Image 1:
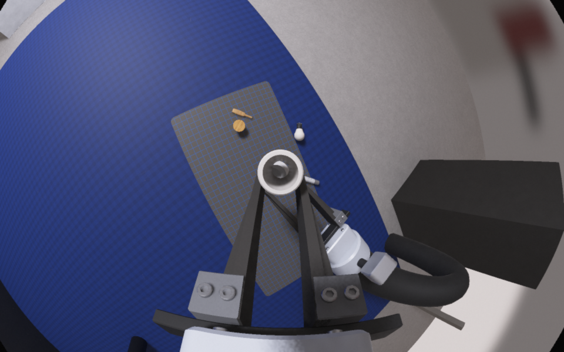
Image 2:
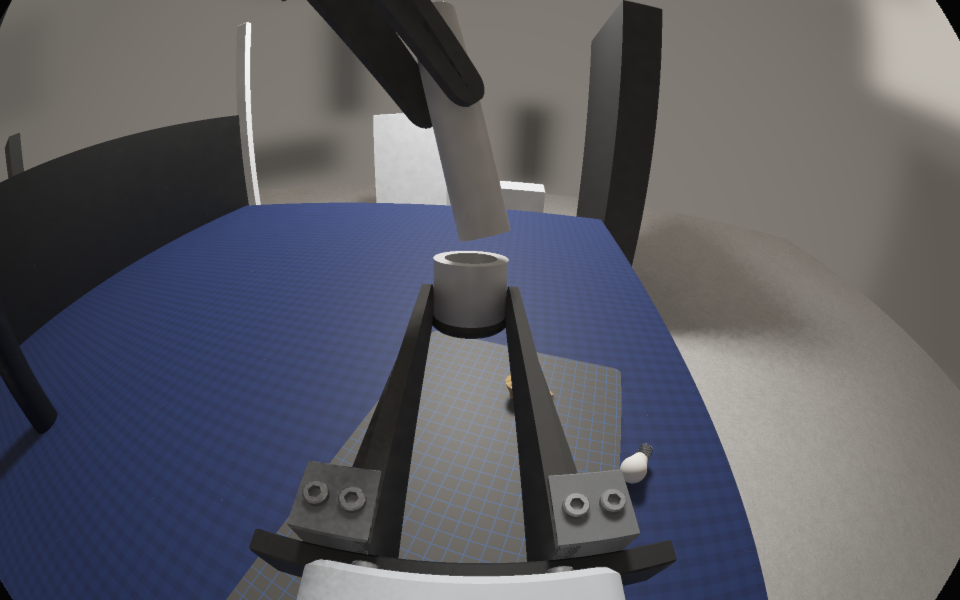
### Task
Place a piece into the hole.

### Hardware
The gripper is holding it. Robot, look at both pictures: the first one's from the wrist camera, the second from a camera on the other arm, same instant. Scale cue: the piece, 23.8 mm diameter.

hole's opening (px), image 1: (276, 175)
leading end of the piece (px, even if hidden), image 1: (280, 169)
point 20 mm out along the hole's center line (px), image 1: (280, 173)
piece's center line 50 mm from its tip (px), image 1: (280, 170)
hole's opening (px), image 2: (471, 257)
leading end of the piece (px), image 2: (484, 235)
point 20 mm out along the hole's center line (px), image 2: (472, 213)
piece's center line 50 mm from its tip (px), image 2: (460, 129)
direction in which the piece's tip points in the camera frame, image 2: [0.22, 0.94, 0.25]
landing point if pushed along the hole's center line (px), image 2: (483, 257)
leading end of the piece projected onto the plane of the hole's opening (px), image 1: (278, 170)
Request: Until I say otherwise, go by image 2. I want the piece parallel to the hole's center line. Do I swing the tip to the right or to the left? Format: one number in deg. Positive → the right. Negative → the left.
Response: -15
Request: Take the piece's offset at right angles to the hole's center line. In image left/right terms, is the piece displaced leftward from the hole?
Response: No
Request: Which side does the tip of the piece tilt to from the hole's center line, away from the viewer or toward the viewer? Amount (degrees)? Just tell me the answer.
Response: toward, 4 degrees
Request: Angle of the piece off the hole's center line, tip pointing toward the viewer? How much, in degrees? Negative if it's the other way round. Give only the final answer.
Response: 4
